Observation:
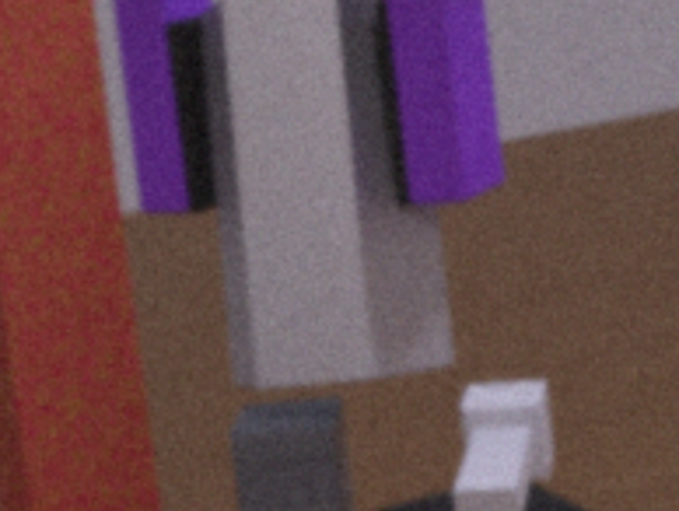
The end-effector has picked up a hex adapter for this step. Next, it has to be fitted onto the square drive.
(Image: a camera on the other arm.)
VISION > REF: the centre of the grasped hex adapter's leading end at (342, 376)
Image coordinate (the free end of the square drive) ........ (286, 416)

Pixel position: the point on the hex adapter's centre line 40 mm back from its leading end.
(310, 46)
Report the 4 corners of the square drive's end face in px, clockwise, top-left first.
(243, 405), (342, 396), (332, 427), (228, 436)
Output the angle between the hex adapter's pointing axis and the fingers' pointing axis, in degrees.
11°
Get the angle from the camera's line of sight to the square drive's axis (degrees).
73°
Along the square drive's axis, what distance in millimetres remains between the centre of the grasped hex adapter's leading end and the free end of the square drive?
6 mm
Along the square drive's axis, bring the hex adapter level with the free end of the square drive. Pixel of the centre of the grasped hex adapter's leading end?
(348, 424)
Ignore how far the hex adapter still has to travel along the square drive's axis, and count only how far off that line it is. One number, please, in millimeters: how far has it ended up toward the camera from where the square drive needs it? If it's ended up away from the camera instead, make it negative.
+7 mm
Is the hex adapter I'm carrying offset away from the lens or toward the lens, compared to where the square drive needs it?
It's offset toward the lens.
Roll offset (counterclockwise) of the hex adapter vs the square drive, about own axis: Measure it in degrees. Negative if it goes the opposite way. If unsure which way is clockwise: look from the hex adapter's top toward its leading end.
-8
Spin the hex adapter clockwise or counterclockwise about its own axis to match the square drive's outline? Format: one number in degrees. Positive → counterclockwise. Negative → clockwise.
8
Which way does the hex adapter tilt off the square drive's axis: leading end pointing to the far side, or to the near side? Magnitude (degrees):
near side, 12°
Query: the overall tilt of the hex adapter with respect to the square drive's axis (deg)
12°
